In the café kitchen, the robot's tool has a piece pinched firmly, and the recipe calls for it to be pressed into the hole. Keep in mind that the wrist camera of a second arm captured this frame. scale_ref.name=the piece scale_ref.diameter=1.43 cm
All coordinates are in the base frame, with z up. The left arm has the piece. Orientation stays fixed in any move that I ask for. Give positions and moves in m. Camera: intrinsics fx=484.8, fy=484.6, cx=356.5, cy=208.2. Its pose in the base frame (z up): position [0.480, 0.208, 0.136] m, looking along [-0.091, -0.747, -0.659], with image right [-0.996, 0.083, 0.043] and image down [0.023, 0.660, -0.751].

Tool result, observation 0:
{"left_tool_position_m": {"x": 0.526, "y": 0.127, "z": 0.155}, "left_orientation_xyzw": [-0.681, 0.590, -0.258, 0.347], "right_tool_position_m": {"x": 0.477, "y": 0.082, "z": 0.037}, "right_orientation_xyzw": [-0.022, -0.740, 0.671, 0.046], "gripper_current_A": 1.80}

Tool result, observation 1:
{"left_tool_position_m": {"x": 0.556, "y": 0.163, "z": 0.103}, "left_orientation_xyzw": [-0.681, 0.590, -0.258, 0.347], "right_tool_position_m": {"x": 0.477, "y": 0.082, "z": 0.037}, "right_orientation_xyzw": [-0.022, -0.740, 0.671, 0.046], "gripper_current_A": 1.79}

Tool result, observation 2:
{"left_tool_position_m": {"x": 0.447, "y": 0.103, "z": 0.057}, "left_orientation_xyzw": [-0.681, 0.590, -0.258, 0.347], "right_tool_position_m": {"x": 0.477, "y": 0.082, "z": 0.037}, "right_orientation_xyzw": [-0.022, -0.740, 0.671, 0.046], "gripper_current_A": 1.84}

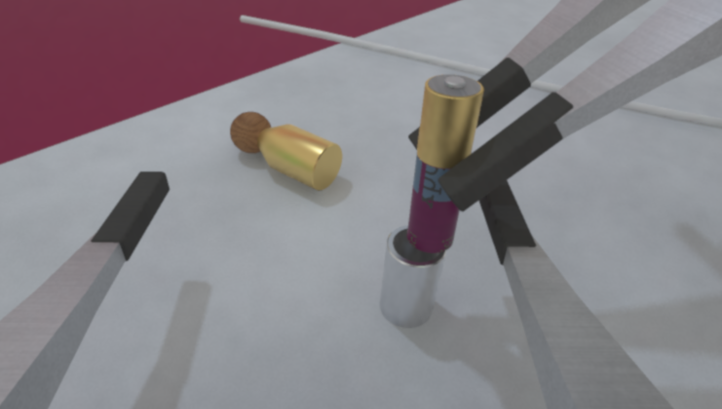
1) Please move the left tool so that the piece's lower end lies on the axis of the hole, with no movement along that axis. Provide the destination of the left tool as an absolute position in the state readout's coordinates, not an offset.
{"x": 0.451, "y": 0.104, "z": 0.057}
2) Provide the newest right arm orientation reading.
[-0.022, -0.740, 0.671, 0.046]
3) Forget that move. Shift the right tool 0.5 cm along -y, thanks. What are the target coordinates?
{"x": 0.477, "y": 0.077, "z": 0.037}
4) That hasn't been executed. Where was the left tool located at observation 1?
{"x": 0.556, "y": 0.163, "z": 0.103}
